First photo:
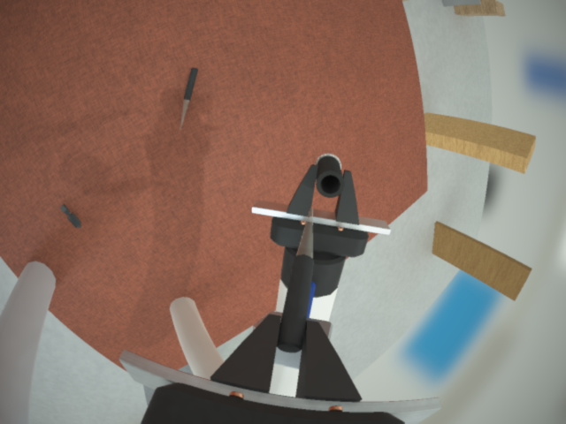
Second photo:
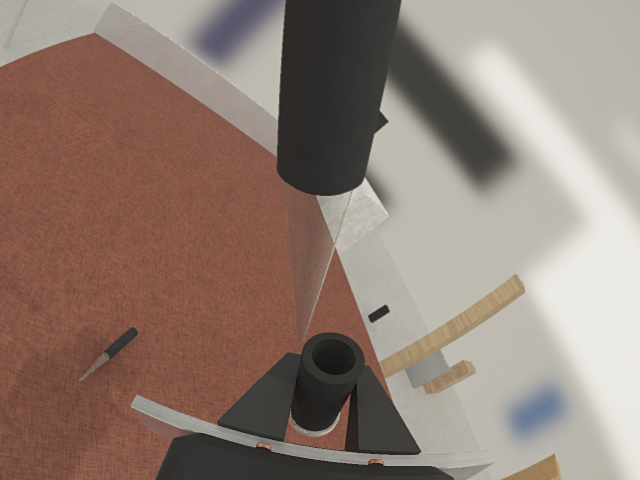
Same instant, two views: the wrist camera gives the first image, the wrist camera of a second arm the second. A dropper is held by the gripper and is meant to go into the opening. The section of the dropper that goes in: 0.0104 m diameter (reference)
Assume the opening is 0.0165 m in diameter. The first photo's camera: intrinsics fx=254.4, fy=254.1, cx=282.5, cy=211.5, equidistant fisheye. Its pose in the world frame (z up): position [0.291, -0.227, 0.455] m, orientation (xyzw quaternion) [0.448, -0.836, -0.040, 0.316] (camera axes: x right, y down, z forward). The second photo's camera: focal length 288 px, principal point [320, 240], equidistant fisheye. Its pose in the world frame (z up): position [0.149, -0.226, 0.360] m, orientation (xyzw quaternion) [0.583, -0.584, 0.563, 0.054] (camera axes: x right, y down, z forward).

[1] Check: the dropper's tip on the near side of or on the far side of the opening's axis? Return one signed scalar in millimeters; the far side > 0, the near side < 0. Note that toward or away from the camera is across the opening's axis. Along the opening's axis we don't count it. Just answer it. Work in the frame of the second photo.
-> -14.3
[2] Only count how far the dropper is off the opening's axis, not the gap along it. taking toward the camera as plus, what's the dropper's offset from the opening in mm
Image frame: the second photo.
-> +14.3 mm
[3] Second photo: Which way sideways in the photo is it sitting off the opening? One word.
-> left
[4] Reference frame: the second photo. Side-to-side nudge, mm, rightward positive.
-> 11.8 mm
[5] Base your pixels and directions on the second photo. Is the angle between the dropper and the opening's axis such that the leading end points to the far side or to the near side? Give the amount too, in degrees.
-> 12° to the far side
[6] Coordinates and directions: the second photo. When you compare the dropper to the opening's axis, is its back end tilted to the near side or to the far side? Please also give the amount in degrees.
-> 12° to the near side
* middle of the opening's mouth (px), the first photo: [330, 184]
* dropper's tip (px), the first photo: [311, 208]
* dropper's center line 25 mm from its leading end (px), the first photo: [308, 230]
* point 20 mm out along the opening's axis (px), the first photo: [331, 193]
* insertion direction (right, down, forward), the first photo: [0.13, -0.43, 0.89]
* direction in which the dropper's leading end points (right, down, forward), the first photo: [0.17, -0.60, 0.78]
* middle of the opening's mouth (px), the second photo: [334, 356]
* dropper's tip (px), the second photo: [300, 338]
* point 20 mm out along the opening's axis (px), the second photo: [345, 322]
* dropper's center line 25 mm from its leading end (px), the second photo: [306, 287]
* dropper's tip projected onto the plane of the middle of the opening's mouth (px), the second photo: [293, 379]
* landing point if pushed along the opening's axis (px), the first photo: [312, 196]
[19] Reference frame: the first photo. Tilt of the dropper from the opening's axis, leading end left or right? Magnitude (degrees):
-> 3° right
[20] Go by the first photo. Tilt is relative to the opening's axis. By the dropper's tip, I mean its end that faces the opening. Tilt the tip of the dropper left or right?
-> Left
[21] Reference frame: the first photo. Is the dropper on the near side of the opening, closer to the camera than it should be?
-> No
